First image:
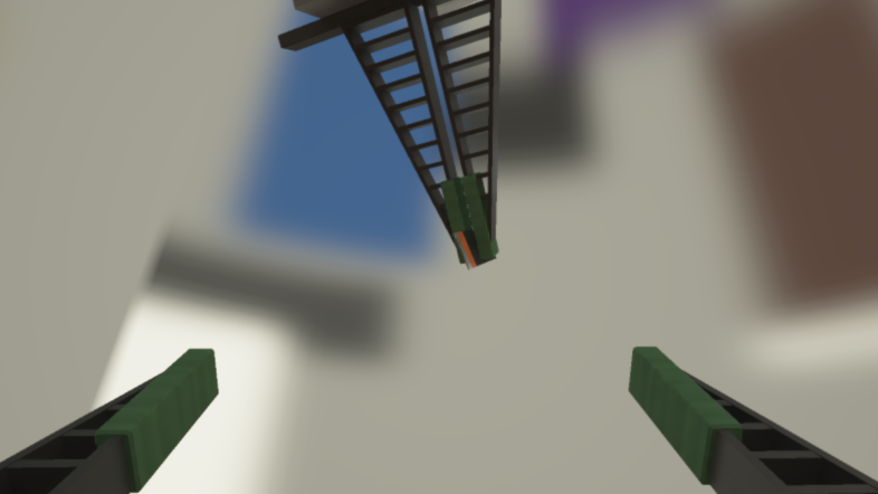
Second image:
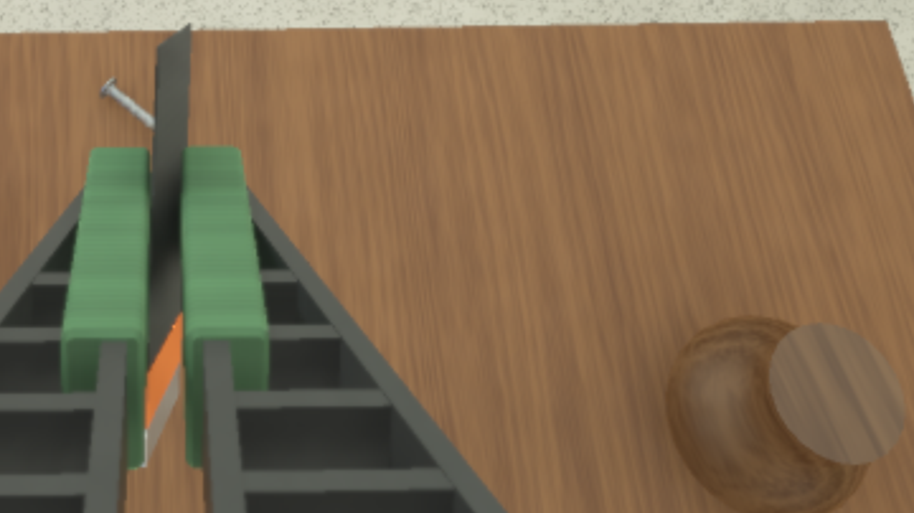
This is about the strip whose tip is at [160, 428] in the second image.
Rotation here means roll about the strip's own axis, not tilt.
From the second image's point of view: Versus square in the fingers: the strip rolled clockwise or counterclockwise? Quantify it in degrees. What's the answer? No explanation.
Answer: 12.2° clockwise
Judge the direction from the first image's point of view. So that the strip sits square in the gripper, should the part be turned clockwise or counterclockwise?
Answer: Clockwise
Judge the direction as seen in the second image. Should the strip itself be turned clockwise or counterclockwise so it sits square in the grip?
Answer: Counterclockwise
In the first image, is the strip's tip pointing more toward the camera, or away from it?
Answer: Toward
